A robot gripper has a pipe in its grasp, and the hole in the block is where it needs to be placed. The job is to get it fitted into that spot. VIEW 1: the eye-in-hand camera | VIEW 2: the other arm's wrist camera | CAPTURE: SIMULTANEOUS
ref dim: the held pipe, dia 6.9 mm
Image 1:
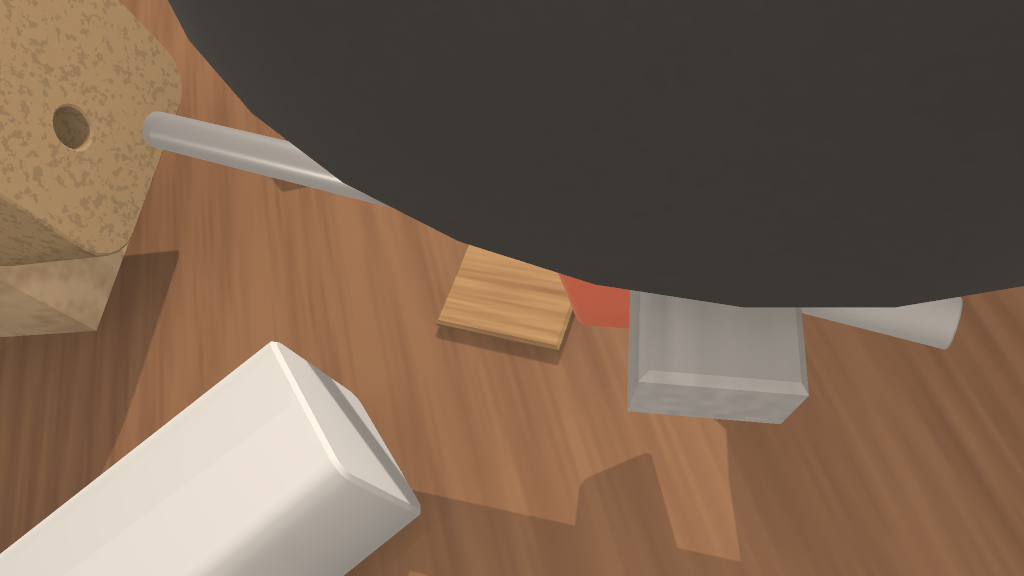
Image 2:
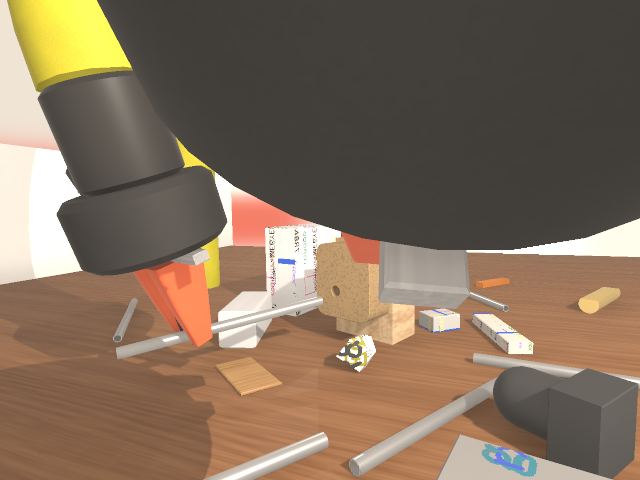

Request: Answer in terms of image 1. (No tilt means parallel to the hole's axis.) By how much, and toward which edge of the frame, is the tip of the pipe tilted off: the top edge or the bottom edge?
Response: 17° toward the top edge
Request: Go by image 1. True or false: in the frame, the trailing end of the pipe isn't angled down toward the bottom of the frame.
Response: False
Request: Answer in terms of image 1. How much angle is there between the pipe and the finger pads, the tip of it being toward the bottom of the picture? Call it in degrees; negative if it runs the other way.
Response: -18
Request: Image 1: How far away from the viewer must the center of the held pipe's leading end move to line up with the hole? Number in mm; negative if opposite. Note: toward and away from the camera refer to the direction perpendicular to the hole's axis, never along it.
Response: -2.9
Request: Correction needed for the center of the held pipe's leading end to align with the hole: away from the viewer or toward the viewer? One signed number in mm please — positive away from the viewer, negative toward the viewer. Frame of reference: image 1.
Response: -2.9
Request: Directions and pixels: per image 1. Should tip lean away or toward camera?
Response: toward
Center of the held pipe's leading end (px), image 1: (157, 129)
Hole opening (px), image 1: (73, 127)
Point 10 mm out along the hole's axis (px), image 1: (113, 120)
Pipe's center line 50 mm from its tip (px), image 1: (374, 182)
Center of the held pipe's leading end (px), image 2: (320, 300)
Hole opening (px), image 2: (335, 291)
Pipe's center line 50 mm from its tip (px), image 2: (258, 316)
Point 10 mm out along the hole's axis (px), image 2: (326, 293)
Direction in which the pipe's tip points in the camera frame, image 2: [0.87, -0.15, 0.47]
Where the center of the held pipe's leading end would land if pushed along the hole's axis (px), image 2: (335, 296)
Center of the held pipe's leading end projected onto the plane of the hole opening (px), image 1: (90, 141)
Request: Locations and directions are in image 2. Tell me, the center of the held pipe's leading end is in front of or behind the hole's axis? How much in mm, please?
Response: Behind, 1.4 mm
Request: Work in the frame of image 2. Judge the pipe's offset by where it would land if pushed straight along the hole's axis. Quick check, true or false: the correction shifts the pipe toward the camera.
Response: True
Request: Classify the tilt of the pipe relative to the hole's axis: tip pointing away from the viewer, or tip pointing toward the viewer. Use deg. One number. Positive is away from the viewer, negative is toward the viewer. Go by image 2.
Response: -19
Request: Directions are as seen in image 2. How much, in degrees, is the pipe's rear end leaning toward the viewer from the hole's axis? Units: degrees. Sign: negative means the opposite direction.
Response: -19
